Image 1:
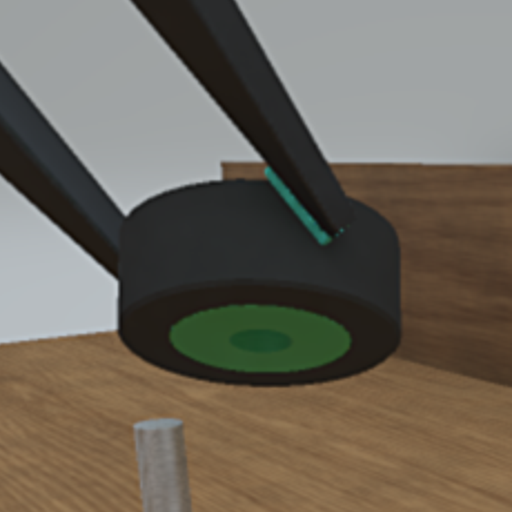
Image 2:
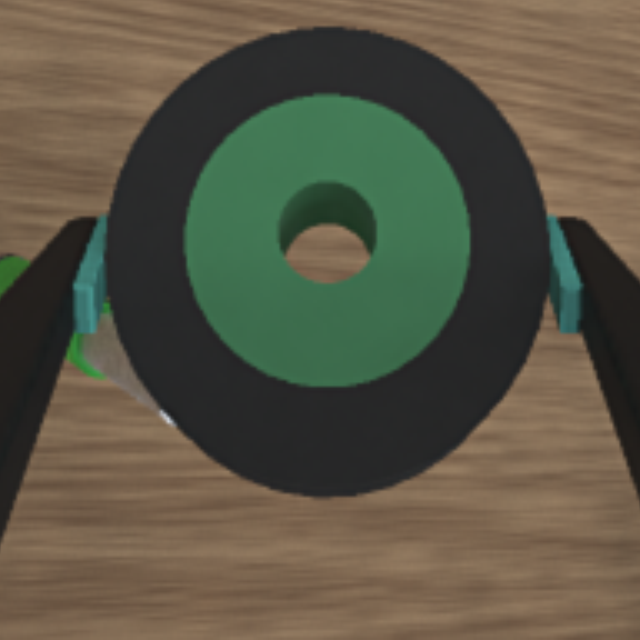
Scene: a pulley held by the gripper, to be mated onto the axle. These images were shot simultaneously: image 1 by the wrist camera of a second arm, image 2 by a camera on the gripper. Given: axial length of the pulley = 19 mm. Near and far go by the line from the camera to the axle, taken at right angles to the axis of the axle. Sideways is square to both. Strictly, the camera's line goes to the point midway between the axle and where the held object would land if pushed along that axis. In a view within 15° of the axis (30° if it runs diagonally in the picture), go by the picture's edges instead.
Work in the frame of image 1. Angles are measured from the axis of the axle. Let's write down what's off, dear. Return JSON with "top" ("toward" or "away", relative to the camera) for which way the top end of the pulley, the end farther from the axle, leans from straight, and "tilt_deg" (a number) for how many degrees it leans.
{"top": "away", "tilt_deg": 30}
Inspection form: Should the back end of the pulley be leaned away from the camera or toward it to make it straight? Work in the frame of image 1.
The back end should be leaned 30° toward the camera.
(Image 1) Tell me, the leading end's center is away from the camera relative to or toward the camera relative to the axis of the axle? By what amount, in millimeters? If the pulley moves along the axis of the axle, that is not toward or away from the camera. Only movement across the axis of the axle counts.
4.9 mm toward
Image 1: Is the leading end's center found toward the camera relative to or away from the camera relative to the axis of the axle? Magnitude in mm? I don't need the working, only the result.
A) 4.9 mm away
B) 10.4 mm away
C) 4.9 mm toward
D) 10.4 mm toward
C
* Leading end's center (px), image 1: (261, 341)
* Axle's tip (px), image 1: (158, 423)
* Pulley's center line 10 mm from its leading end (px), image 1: (261, 290)
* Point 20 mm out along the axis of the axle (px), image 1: (146, 317)
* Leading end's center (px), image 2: (327, 269)
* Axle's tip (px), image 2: (190, 391)
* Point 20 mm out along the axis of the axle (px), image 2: (242, 423)
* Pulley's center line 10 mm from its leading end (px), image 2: (327, 250)
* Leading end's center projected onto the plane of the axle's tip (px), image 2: (283, 260)
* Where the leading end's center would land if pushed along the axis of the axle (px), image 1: (268, 420)
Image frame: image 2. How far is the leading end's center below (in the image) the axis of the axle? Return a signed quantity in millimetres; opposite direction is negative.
-19.9
